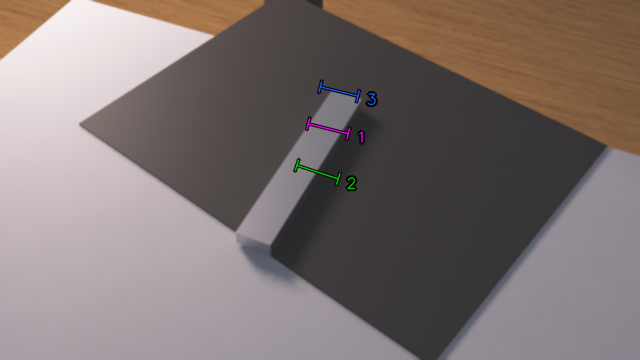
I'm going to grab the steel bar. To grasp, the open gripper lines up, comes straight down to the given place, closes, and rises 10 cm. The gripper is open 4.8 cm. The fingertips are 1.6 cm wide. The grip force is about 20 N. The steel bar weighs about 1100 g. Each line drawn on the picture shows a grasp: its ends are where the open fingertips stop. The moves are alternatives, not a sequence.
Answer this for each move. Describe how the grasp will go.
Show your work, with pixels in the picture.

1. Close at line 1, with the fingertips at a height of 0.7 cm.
Open fingertips: (308, 123) and (348, 133)
Way in: clear.
The fingers overlap it by 1.0 cm from their tips.
Width at the pads: 3.8 cm
Once gripped, the pads press on it about 5° from head-on.
Weight: about 1100 g
Center of mass: (304, 165), 6.6 cm horizontally from the middle of where it's gripped
That's more twist than the pads can resist.
Answer: It swings in the fingers, since they grip too far from its center of mass.

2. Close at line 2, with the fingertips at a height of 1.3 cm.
Open fingertips: (296, 165) and (338, 178)
Way in: a finger hits the steel bar at (292, 167).
Answer: A finger hits the steel bar on the way in.
